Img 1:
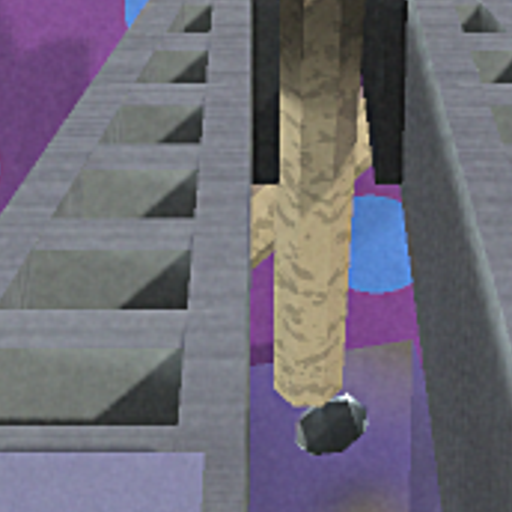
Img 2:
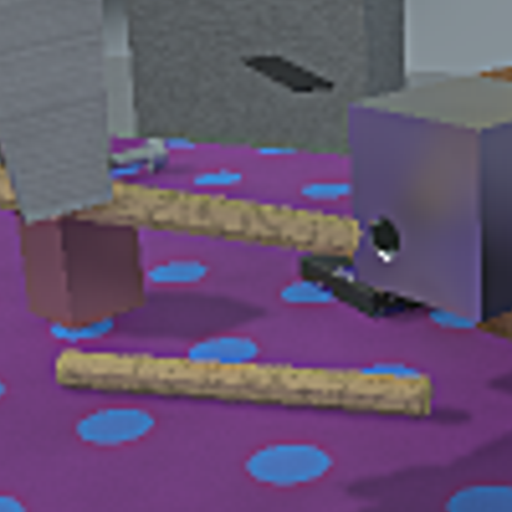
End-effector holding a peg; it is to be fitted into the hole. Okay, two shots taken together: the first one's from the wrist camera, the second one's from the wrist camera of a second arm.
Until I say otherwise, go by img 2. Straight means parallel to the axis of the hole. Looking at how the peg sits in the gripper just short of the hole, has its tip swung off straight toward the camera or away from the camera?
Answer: Its tip has swung 9.5° toward the camera.

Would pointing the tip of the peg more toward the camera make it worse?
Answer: Yes

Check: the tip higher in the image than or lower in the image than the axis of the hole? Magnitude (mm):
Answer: 2 mm higher

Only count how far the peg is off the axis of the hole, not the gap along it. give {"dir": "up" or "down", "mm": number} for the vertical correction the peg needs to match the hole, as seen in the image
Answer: {"dir": "down", "mm": 2}

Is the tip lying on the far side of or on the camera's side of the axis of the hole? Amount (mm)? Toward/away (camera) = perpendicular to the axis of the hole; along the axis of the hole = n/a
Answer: 1 mm to the camera's side

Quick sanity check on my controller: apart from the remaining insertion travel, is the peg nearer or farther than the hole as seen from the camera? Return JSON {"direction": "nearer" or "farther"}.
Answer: {"direction": "nearer"}
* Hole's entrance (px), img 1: [330, 424]
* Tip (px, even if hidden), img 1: [307, 376]
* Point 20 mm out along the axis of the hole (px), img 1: [283, 287]
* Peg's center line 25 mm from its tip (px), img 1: [311, 248]
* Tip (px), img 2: [351, 238]
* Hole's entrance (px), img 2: [383, 237]
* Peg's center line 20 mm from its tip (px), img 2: [262, 224]
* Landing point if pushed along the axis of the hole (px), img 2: [383, 227]
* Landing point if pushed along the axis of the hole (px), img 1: [328, 438]
